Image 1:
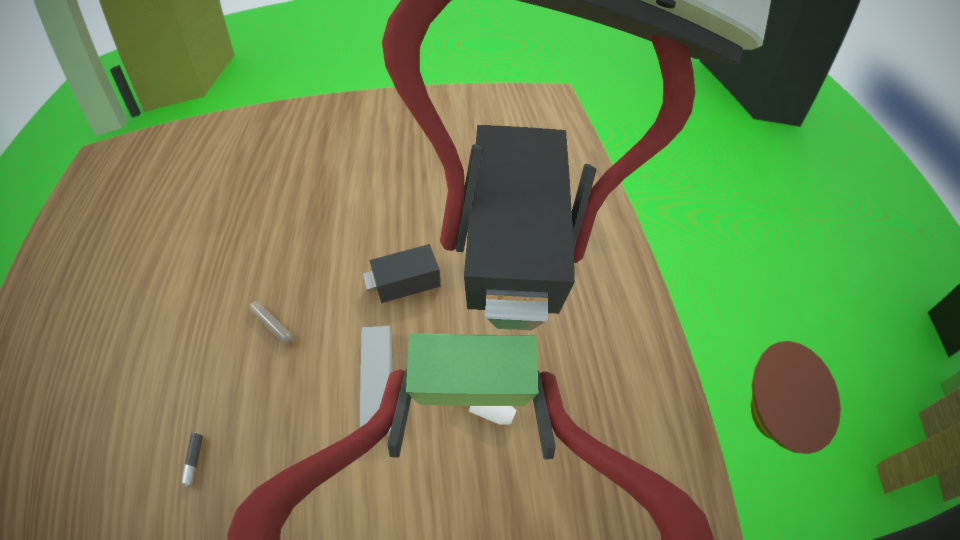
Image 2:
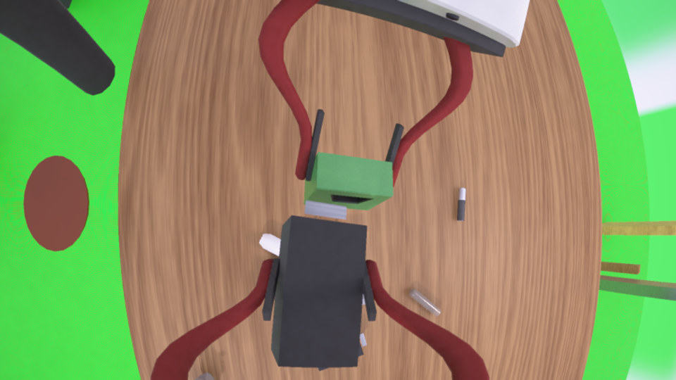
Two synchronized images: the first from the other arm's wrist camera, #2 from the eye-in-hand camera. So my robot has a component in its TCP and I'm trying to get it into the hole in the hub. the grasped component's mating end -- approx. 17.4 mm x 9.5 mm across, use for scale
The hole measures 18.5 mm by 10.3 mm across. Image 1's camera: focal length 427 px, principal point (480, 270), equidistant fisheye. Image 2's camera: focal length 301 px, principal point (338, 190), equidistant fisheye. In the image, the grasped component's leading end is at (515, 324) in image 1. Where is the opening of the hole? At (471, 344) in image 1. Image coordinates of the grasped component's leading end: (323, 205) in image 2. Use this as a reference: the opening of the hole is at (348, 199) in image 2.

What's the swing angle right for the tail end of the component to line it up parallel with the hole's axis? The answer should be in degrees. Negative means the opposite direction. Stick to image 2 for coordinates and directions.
3
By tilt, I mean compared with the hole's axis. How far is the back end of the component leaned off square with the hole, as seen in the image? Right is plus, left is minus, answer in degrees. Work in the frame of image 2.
-3°
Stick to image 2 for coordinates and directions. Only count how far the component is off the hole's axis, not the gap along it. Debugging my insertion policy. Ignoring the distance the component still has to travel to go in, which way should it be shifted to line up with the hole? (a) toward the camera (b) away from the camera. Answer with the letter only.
b
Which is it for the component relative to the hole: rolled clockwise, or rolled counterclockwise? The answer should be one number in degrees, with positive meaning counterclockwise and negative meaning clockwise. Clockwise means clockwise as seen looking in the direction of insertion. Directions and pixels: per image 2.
-1
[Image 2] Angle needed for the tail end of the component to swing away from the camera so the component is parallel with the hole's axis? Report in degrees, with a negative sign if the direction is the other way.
0
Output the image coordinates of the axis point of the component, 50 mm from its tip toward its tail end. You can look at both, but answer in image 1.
(518, 182)
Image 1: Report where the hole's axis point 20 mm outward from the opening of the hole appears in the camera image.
(472, 281)
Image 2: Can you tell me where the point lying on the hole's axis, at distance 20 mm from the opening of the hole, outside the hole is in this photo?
(348, 244)
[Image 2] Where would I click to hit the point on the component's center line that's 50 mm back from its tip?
(313, 325)
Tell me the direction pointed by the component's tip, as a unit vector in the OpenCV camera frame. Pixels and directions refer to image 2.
[0.07, -0.95, 0.30]
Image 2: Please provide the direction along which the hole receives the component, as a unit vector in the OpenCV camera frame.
[0.02, -0.96, 0.29]
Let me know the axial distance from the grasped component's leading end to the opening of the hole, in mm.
4.9 mm
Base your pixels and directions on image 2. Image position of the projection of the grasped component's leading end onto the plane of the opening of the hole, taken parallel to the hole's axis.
(323, 194)
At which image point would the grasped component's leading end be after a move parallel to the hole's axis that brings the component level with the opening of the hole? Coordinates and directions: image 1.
(515, 341)
